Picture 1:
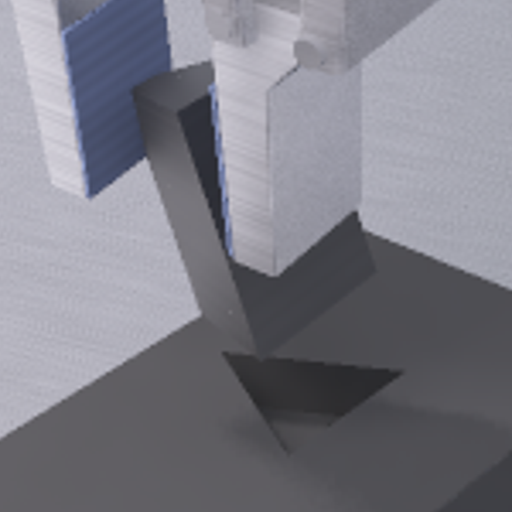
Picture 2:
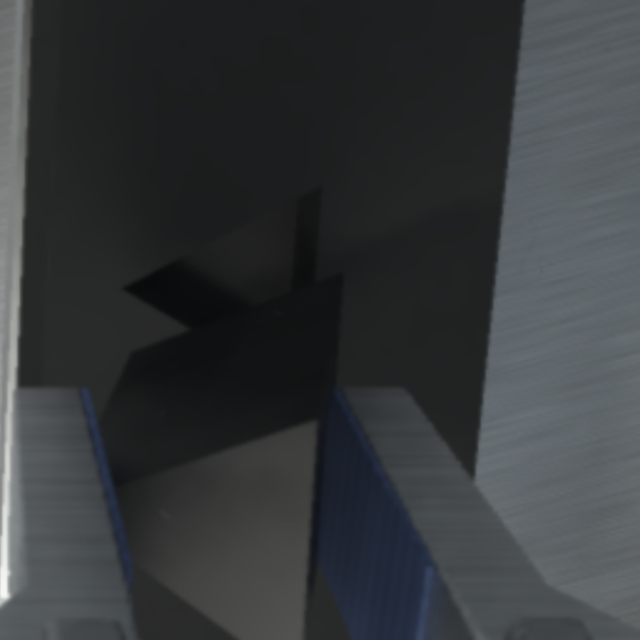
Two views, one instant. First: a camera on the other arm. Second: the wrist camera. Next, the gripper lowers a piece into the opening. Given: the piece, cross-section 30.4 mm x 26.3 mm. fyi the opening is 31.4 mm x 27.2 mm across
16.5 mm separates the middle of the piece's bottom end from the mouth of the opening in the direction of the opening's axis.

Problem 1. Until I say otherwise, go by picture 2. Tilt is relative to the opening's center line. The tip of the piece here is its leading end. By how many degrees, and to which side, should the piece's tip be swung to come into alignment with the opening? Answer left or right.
21 degrees, left
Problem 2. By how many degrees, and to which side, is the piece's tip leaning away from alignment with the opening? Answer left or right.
21 degrees, right
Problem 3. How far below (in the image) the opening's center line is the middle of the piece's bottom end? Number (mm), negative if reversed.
5.0
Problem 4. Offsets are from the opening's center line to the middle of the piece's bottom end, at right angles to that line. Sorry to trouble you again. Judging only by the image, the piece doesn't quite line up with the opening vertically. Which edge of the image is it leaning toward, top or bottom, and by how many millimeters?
Bottom, 5.0 mm
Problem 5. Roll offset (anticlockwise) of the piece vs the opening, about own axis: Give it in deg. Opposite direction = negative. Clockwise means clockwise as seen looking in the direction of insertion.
1
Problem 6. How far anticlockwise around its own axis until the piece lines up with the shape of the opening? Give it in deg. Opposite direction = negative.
-1
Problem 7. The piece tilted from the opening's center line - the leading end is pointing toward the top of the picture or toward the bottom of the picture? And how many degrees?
3 degrees up
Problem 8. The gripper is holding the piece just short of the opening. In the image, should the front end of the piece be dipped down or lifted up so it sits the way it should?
down
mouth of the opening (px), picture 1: (304, 391)
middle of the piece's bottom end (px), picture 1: (279, 314)
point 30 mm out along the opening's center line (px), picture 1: (309, 232)
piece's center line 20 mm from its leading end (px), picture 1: (240, 200)
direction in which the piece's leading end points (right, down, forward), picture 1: [0.31, 0.90, 0.29]
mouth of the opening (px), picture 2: (249, 291)
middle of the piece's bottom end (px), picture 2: (265, 371)
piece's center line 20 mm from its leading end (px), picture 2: (246, 444)
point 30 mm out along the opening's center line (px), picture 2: (312, 378)
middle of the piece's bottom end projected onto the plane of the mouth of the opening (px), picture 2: (234, 324)
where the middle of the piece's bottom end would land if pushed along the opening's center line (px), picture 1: (277, 400)
